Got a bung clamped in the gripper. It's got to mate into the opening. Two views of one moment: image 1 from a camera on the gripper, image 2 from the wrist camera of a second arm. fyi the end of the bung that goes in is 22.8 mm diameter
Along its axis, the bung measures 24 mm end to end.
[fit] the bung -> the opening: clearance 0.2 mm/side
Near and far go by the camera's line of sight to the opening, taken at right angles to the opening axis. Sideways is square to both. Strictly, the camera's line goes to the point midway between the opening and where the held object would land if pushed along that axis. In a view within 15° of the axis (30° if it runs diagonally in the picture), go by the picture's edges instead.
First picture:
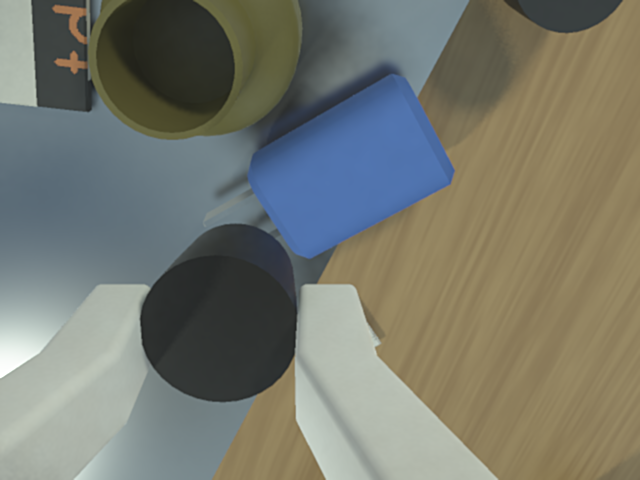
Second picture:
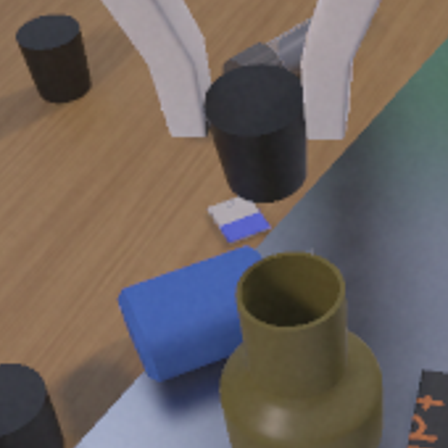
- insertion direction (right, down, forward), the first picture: [0.00, -0.40, 0.92]
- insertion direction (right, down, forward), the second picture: [0.06, 0.61, 0.79]
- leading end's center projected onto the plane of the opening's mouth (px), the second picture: (268, 182)
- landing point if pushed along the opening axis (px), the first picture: (239, 270)
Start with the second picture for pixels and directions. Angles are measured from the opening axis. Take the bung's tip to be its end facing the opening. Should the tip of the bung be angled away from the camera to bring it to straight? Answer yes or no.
no
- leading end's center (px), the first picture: (237, 277)
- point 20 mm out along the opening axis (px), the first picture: (135, 88)
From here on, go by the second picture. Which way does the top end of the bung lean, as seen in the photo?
Left
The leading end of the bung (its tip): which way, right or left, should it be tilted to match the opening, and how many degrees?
Left, 2°
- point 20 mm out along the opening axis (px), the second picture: (282, 224)
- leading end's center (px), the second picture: (266, 172)
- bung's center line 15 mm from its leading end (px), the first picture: (226, 308)
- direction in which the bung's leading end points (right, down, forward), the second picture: [0.07, 0.51, 0.86]
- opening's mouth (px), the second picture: (290, 289)
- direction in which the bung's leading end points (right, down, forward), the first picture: [0.00, -0.28, 0.96]
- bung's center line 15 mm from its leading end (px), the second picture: (259, 128)
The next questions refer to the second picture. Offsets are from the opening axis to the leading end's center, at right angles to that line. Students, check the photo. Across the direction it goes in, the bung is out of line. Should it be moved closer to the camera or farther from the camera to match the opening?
Closer
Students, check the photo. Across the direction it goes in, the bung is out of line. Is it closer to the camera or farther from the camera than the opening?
Farther
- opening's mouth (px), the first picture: (165, 65)
